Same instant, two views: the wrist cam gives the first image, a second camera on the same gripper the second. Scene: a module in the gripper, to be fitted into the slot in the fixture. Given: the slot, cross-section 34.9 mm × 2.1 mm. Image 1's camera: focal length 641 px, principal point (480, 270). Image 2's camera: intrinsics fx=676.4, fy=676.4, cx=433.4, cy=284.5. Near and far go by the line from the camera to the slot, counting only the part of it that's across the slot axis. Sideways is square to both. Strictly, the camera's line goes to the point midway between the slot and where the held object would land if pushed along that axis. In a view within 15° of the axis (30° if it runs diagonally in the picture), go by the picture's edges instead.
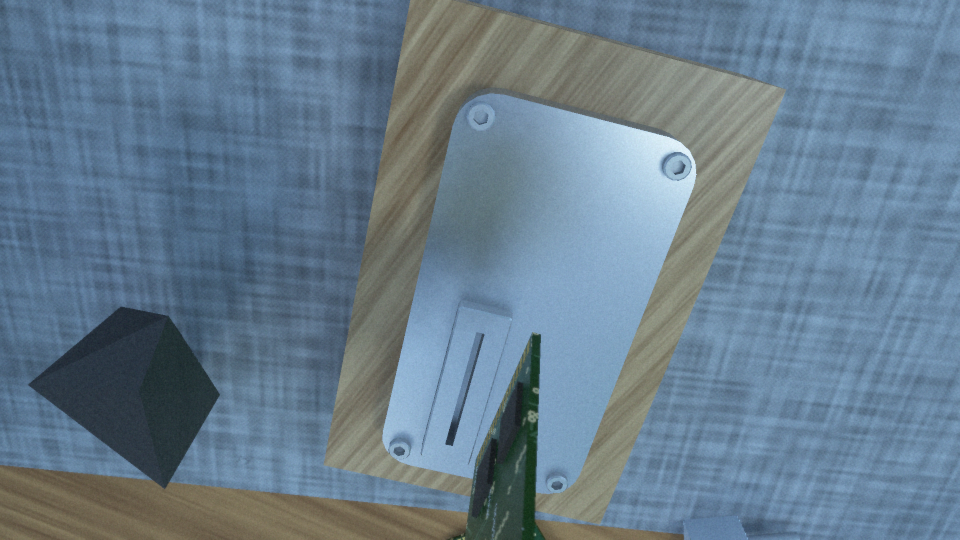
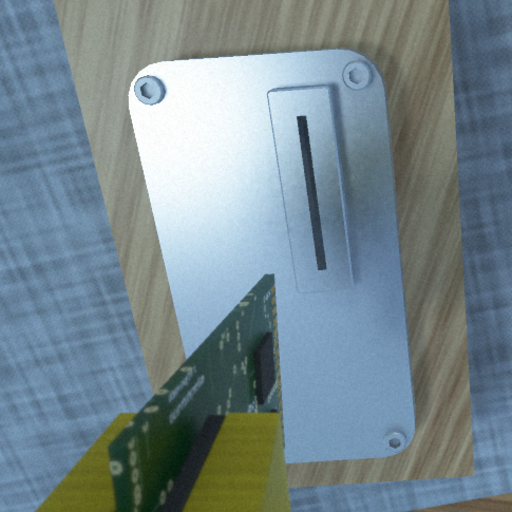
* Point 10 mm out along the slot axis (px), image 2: (304, 208)
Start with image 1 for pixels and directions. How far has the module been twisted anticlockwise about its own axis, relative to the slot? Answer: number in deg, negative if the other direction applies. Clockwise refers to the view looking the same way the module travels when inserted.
-3.8
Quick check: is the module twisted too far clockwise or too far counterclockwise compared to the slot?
clockwise
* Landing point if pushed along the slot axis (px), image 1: (505, 317)
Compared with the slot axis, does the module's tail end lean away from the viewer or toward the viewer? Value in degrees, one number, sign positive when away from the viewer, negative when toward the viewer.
+7.3
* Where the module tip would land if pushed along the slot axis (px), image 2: (305, 294)
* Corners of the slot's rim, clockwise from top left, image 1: (476, 331), (484, 333), (452, 446), (444, 444)
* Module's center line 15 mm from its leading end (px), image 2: (258, 394)
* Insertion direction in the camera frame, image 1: [0.03, -0.40, 0.92]
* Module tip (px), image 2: (275, 363)
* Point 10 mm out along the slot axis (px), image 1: (461, 415)
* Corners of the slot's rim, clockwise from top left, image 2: (296, 116), (306, 115), (326, 269), (317, 270)
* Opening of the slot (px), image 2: (312, 196)
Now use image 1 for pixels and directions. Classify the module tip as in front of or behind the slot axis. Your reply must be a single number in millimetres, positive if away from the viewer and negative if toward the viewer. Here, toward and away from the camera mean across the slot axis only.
-21.7
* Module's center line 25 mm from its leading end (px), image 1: (495, 509)
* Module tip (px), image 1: (506, 400)
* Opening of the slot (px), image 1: (464, 391)
